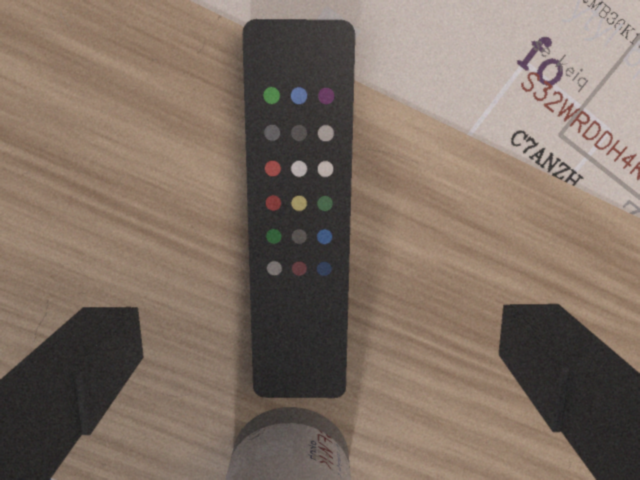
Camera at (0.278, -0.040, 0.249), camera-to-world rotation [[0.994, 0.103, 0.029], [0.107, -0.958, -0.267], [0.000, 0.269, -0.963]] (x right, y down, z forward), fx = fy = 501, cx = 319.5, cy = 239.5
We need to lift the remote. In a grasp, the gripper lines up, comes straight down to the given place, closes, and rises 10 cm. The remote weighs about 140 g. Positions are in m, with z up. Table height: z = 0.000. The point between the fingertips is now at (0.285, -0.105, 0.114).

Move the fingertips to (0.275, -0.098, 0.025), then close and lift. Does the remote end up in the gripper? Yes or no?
No
